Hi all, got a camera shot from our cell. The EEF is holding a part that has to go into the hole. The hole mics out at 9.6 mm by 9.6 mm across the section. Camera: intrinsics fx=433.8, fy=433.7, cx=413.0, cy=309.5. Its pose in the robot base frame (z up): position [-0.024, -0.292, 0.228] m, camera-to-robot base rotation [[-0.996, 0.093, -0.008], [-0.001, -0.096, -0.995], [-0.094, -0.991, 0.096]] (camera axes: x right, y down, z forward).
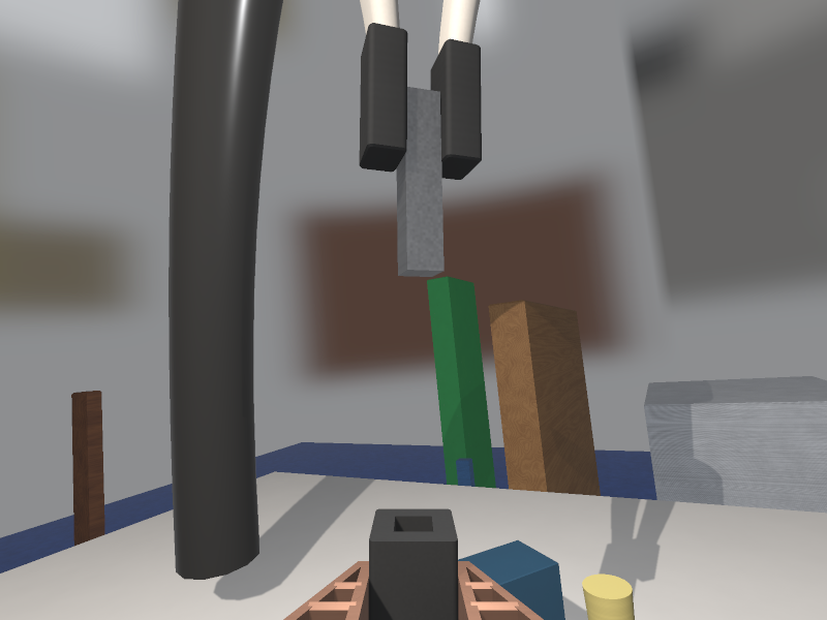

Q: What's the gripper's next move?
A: Turn the part 16° clockwise, as seen from its rear end. Shift the part 2 mm left and 5 mm away from the camera. Then guide it straight in.
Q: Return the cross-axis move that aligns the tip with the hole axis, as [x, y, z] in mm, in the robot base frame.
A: [1.7, -4.6, 0.2]
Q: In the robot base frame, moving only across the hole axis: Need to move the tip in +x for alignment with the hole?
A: Yes
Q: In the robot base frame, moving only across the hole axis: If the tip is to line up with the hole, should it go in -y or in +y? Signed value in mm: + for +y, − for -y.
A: -5
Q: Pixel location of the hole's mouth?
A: (413, 523)
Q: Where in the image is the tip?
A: (420, 273)
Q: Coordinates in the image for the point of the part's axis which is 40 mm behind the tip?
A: (417, 122)
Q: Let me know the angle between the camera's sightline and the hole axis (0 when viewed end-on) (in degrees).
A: 69°
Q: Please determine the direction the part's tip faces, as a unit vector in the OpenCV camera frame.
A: [0.02, 1.00, -0.08]
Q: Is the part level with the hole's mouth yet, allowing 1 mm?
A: No
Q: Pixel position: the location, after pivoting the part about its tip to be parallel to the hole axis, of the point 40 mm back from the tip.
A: (420, 123)
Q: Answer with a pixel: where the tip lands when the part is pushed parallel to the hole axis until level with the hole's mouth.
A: (420, 531)
